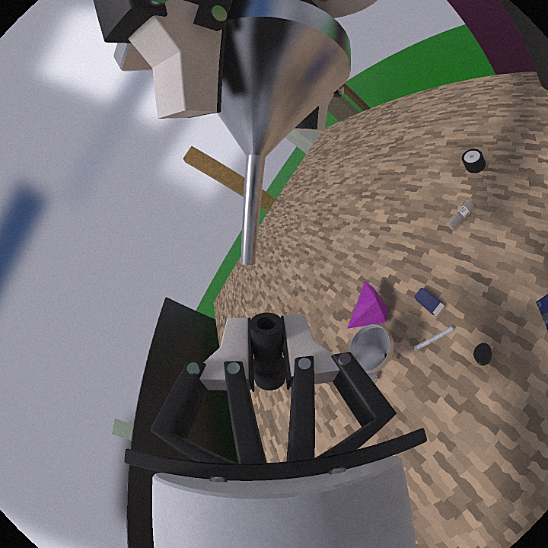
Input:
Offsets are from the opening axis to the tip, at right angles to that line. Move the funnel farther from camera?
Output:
No
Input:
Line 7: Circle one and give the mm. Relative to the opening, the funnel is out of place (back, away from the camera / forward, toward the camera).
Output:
Back, away from the camera, 4 mm
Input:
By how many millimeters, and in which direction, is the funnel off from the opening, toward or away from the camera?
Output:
4 mm away from the camera
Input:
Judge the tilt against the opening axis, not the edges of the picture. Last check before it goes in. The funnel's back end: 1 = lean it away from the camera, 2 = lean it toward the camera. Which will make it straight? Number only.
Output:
2
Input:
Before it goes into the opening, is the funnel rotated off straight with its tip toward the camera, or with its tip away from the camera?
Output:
It's rotated with its tip toward the camera.
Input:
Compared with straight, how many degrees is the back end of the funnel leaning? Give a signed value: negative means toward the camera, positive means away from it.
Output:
+10.3°
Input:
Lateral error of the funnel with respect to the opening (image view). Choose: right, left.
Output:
Left
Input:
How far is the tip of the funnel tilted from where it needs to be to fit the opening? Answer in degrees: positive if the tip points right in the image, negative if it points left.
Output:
-7.6°
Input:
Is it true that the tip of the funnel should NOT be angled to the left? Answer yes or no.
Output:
yes
